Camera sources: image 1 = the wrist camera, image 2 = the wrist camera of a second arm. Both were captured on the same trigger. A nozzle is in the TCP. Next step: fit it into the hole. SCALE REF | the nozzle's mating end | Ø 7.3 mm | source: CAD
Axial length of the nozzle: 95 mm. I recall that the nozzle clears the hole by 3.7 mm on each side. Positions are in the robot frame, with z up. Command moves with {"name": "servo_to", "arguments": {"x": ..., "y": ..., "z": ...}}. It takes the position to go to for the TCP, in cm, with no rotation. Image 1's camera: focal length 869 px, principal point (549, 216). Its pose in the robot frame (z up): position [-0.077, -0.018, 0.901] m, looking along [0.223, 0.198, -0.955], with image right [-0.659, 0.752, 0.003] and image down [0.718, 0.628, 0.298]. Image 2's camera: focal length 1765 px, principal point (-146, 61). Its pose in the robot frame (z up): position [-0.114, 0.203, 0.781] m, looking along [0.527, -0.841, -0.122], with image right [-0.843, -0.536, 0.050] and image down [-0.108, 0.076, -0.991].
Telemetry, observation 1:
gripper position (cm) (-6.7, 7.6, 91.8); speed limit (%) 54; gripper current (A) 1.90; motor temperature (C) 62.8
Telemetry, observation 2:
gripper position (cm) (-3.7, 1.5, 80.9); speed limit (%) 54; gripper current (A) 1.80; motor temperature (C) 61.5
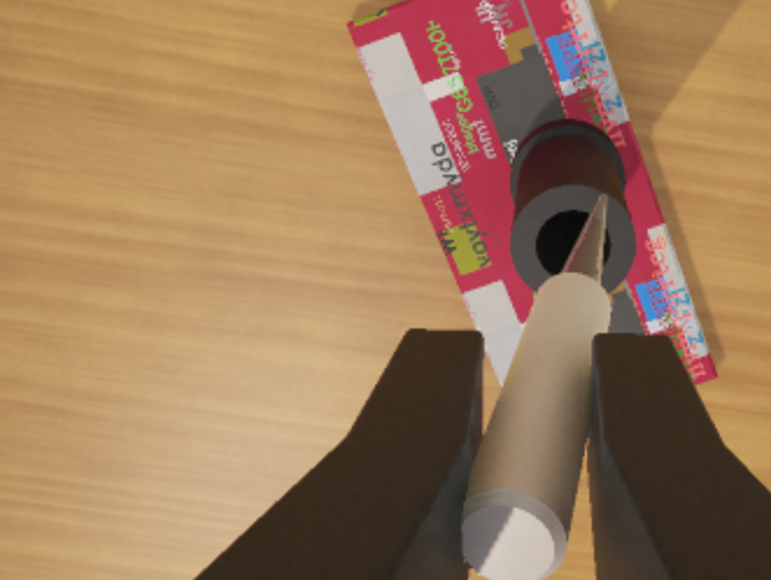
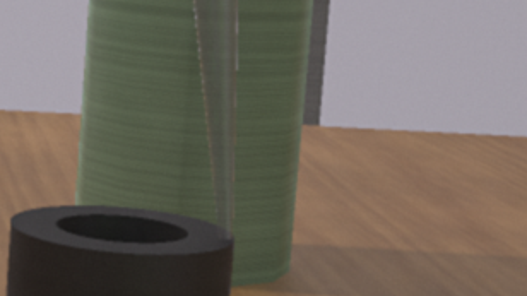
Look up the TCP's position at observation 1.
(-6.7, 7.6, 91.8)
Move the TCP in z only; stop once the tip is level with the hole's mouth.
{"name": "servo_to", "arguments": {"x": -3.7, "y": 1.5, "z": 80.9}}
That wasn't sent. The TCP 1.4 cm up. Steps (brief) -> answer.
Now at (-3.7, 1.5, 80.9)
Move by (0.0, 0.0, 1.4)
x: -3.7 + 0.0 = -3.7
y: 1.5 + 0.0 = 1.5
z: 80.9 + 1.4 = 82.3
Final answer: {"name": "servo_to", "arguments": {"x": -3.7, "y": 1.5, "z": 82.3}}
